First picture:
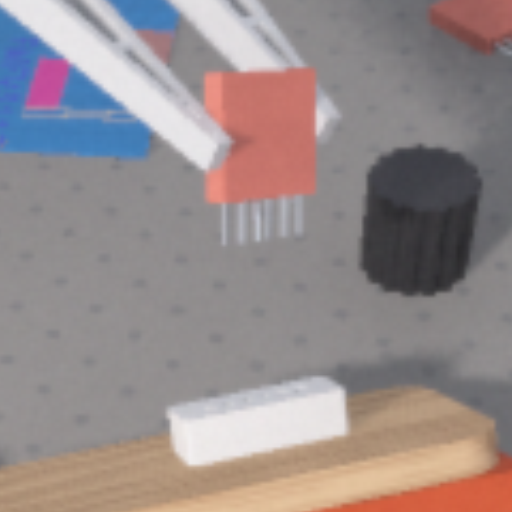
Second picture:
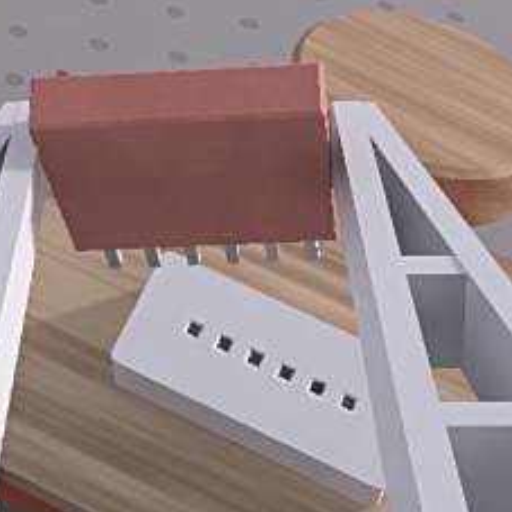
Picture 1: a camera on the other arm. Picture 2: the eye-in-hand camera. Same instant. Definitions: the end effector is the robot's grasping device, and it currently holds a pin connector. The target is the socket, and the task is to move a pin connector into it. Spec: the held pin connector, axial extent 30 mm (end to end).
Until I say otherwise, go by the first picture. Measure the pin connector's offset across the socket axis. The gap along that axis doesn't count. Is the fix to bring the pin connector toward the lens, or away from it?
Toward the lens, 3.4 mm.
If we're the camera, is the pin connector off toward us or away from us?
away from us
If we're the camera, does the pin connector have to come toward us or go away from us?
toward us
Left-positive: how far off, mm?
-5.2 mm
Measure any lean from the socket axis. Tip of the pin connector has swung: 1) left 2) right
1
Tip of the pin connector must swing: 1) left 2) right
2
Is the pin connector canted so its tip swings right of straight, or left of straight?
Left
